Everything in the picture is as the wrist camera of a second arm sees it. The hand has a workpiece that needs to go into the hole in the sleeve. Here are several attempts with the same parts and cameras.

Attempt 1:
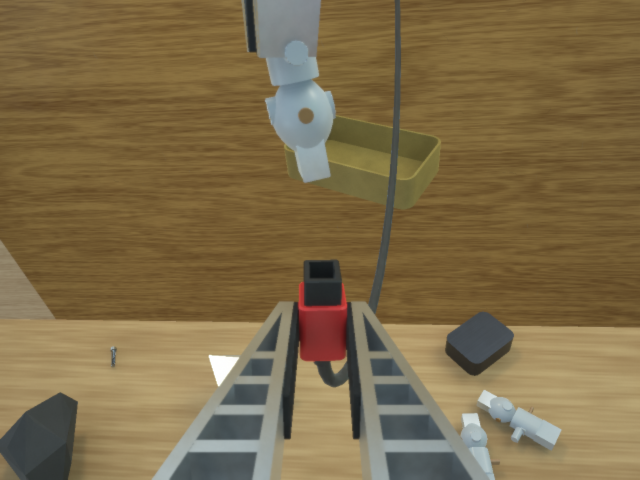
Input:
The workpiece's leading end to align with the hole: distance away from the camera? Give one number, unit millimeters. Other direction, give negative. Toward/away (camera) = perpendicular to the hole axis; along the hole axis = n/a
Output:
0
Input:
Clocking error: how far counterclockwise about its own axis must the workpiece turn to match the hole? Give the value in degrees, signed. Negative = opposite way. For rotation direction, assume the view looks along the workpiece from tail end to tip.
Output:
-7
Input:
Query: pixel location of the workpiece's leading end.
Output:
[314, 174]
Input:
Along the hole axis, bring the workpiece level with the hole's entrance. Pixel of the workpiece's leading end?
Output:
[315, 270]
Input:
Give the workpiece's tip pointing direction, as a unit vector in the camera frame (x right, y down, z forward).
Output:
[0.19, 0.89, 0.41]

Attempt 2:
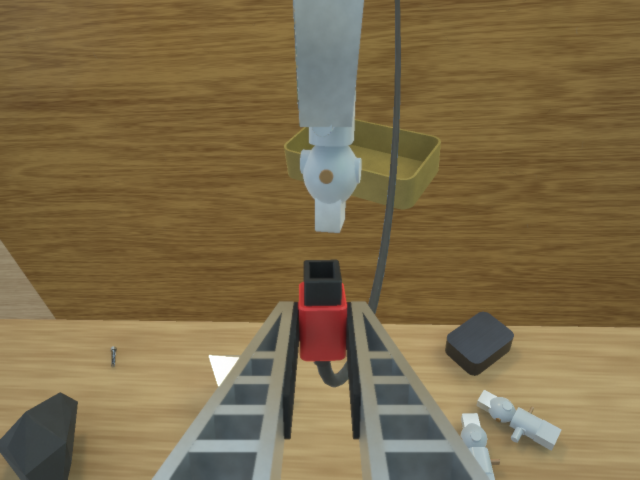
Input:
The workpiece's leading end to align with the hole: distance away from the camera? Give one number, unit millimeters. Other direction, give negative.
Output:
-5
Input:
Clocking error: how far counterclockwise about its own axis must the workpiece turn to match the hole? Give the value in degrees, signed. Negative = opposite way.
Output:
12
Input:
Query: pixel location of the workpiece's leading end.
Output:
[330, 225]
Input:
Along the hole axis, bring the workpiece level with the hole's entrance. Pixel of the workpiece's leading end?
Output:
[330, 262]
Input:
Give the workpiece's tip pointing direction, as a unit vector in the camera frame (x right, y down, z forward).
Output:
[-0.01, 0.92, 0.40]

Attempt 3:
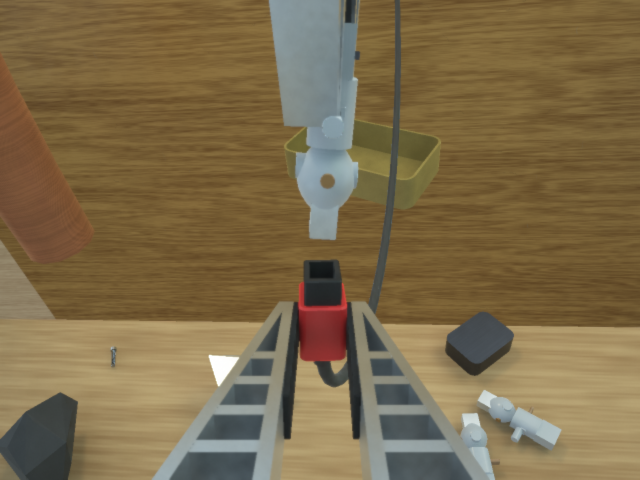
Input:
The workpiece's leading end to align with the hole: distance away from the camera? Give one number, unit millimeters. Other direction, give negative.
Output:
2
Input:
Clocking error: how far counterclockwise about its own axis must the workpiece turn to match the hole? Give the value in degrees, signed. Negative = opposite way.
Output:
1
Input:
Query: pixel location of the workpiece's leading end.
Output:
[322, 232]
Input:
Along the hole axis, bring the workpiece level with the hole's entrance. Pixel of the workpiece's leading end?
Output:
[322, 272]
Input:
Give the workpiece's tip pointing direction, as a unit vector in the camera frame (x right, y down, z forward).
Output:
[-0.07, 0.92, 0.38]

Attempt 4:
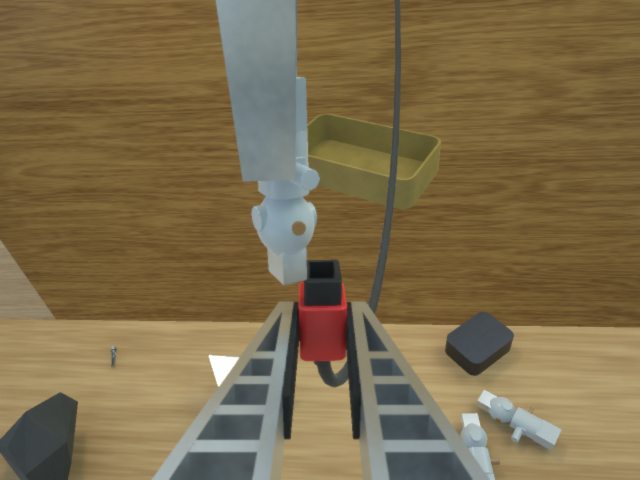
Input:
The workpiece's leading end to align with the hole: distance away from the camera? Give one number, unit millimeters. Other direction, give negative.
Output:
4
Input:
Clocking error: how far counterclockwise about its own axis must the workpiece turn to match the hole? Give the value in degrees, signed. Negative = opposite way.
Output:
-26
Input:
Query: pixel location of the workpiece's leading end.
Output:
[287, 275]
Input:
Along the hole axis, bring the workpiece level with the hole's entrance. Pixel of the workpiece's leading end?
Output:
[287, 276]
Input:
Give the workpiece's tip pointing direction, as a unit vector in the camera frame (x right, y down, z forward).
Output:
[0.01, 0.92, 0.38]

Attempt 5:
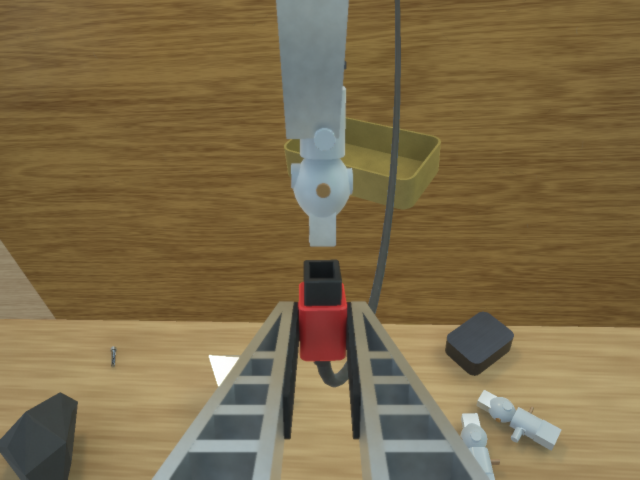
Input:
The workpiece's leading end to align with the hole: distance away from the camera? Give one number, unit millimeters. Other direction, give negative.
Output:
0
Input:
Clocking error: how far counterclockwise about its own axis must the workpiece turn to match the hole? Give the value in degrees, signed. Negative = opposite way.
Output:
0
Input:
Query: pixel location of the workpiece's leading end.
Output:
[322, 239]
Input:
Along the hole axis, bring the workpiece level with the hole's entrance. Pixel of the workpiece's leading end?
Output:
[322, 269]
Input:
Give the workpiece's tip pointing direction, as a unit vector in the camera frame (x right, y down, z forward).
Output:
[0.00, 0.91, 0.41]

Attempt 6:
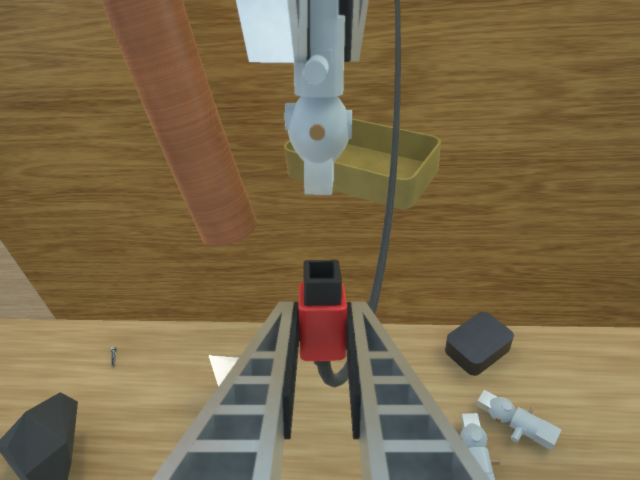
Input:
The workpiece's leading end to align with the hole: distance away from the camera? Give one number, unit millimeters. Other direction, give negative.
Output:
3
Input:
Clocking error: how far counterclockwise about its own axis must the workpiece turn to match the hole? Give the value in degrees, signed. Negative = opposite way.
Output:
5
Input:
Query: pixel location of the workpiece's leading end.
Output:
[319, 187]
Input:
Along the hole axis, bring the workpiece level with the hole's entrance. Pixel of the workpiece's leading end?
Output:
[319, 274]
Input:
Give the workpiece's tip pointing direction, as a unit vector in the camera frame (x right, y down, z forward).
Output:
[0.00, 0.88, 0.47]

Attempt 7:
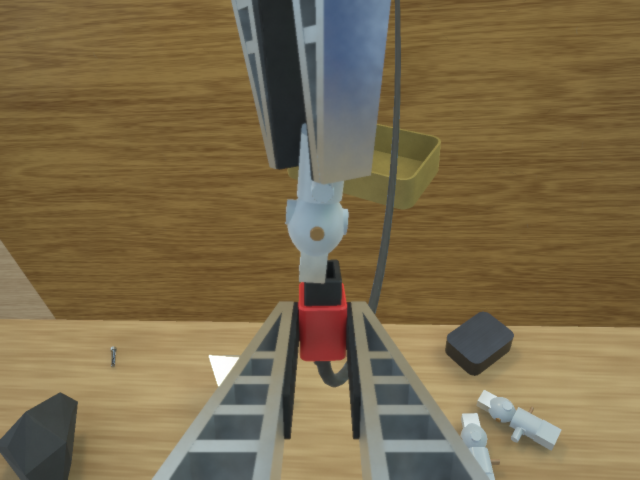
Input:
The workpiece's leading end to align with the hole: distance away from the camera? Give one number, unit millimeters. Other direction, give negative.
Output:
4
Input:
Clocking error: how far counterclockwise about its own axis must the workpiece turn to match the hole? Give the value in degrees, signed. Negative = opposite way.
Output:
1
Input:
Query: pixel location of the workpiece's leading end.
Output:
[311, 272]
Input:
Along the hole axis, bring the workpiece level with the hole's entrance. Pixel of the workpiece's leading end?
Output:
[311, 275]
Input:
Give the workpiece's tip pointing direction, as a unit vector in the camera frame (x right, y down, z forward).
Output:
[-0.09, 0.87, 0.49]

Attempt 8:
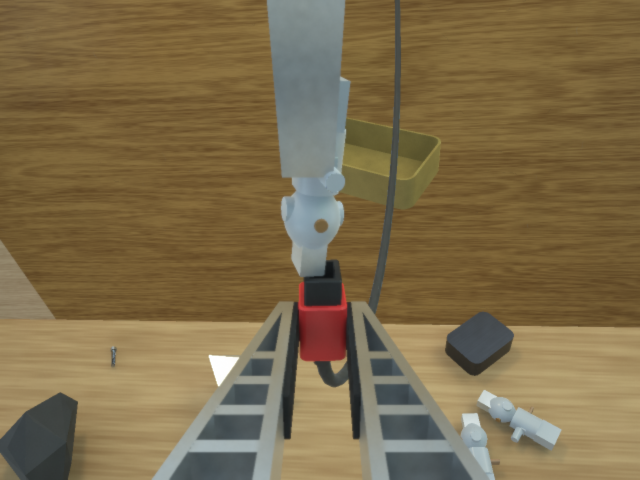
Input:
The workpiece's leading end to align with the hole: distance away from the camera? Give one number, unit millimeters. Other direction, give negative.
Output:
0
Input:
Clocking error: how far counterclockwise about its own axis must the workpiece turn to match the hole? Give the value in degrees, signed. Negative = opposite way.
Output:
-14
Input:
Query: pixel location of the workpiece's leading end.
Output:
[307, 267]
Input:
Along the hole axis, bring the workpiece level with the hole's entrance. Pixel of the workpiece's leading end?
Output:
[307, 270]
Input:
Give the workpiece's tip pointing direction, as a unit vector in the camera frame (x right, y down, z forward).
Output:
[-0.10, 0.90, 0.43]
